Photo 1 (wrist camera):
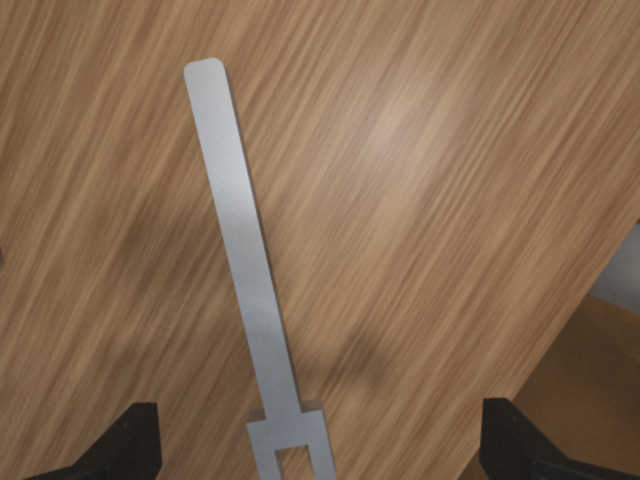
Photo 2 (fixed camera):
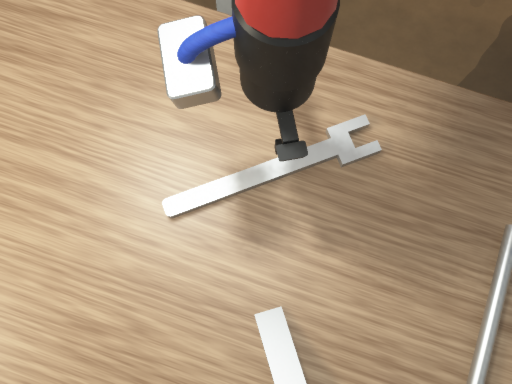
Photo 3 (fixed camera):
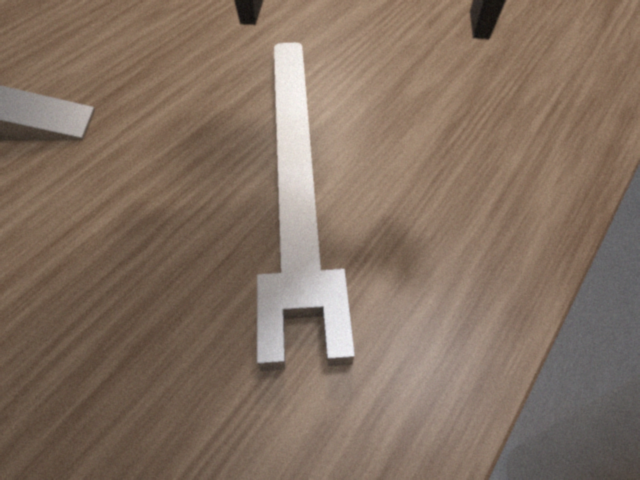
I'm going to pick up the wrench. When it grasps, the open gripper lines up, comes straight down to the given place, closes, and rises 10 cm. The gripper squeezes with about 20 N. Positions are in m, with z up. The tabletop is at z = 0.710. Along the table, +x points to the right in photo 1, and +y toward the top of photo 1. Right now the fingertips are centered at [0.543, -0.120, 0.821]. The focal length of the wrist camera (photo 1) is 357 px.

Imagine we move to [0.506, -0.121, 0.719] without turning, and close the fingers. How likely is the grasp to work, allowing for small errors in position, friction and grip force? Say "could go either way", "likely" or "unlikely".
could go either way

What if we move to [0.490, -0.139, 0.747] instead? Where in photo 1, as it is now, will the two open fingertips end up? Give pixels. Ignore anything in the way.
[120, 363] and [300, 361]

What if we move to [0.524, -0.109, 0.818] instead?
[93, 391] and [411, 387]
